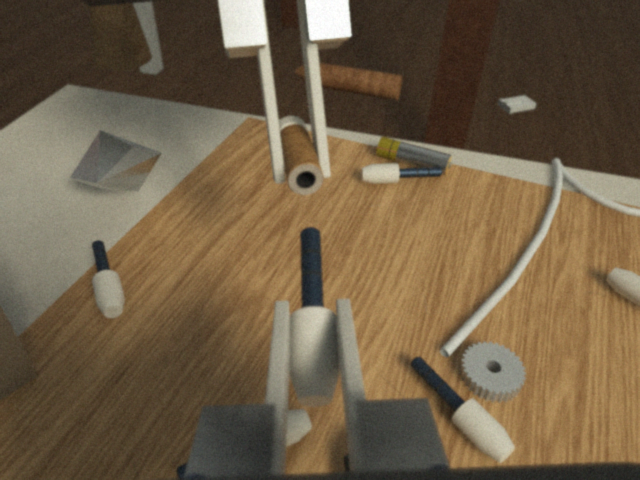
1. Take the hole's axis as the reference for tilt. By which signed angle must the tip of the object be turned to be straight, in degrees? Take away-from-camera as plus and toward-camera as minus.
+15.1°
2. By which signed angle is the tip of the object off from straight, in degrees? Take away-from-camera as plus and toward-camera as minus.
-15.1°
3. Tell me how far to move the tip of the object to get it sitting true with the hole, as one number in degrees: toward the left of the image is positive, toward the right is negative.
11.5°
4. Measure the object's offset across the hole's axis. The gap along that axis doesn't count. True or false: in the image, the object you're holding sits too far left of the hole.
True
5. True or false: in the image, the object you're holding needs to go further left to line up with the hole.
False
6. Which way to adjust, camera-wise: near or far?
Near.
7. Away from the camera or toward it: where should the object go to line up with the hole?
Toward it
